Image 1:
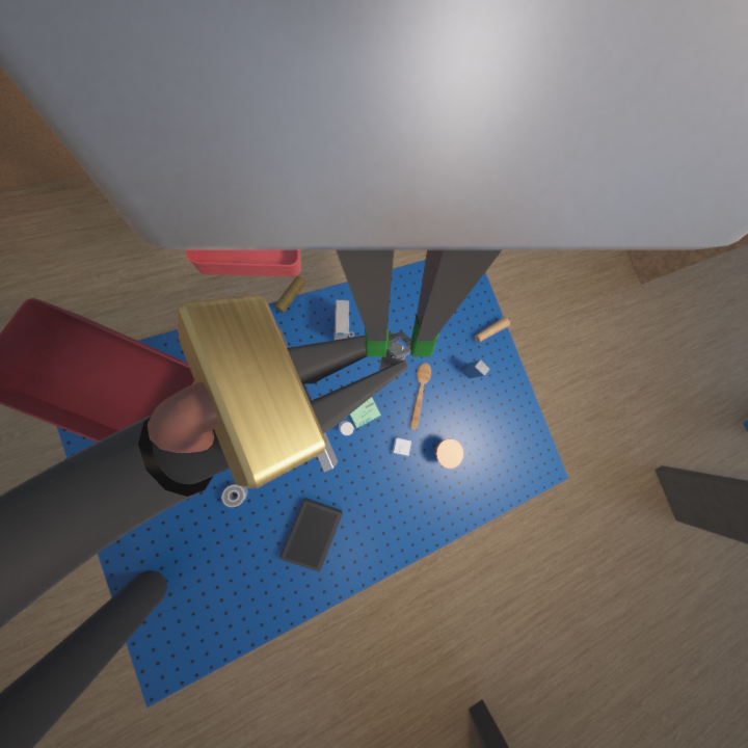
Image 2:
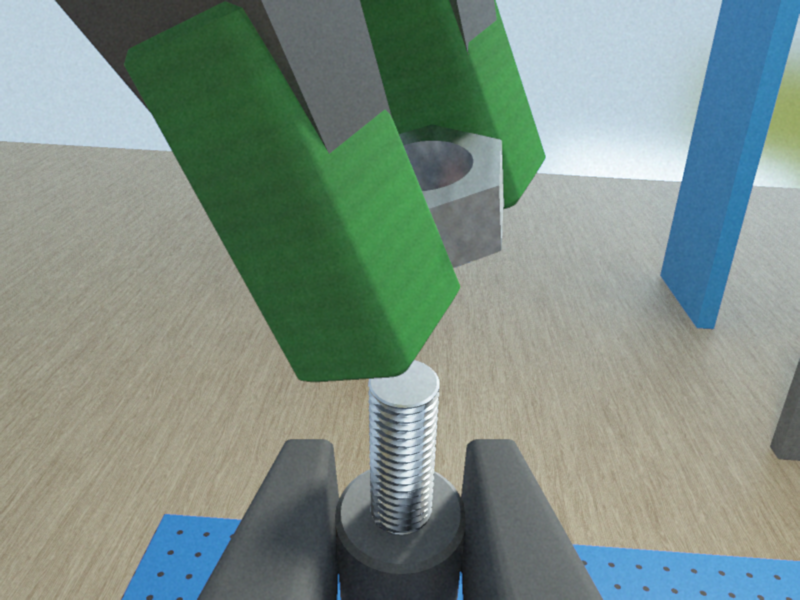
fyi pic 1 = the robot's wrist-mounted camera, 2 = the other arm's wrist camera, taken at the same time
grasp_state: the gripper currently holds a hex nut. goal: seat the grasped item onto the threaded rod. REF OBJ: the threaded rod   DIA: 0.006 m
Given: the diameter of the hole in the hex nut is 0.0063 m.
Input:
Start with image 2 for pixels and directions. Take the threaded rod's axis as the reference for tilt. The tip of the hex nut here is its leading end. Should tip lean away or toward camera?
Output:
toward
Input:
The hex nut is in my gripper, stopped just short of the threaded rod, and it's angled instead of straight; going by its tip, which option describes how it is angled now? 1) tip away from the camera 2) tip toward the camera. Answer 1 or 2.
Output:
1
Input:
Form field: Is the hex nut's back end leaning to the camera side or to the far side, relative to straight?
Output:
The back end leans 4° to the camera side.
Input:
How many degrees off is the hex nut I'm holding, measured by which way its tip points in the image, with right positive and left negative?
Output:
8°
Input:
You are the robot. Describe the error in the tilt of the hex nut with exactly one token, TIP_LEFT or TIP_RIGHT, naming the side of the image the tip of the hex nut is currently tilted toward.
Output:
TIP_RIGHT
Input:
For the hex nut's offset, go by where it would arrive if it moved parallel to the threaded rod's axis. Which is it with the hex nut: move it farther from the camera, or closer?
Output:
Move it farther from the camera, 1.0 mm.
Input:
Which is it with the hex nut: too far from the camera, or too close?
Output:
Too close to the camera, 1.0 mm.
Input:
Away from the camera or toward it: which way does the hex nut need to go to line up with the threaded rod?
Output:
away
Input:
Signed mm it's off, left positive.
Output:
-1.6 mm
